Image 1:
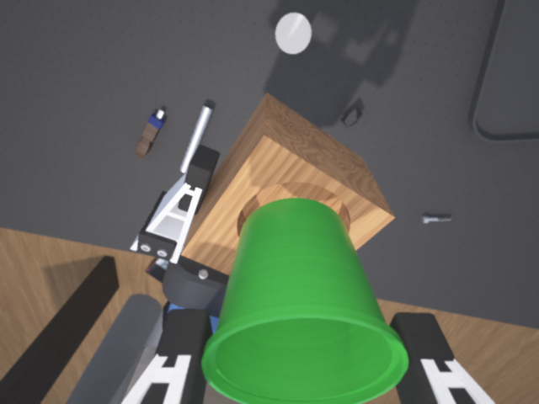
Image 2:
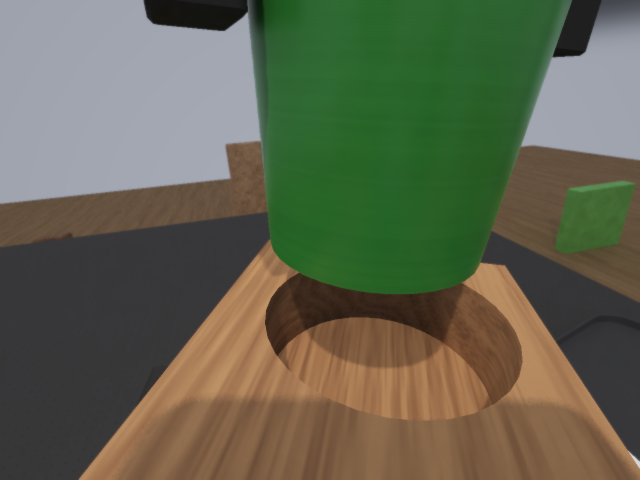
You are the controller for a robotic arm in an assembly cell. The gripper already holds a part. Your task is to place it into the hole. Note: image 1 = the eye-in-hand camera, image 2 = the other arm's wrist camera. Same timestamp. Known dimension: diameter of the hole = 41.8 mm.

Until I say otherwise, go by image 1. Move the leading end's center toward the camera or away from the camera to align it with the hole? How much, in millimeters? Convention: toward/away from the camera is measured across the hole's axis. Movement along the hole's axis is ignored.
Away, 5.8 mm
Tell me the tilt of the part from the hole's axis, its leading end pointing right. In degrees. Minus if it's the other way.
0
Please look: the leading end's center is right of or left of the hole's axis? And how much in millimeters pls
Left, 0.3 mm
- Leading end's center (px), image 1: (293, 240)
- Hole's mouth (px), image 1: (293, 229)
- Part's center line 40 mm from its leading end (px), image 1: (302, 370)
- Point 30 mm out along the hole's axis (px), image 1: (298, 299)
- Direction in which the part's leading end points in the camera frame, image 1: [0.01, -0.59, 0.81]
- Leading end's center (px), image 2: (371, 239)
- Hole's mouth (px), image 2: (386, 314)
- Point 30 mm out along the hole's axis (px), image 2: (412, 134)
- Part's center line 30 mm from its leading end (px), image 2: (393, 38)
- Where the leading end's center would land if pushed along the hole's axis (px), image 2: (365, 297)
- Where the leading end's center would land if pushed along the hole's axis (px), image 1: (291, 217)
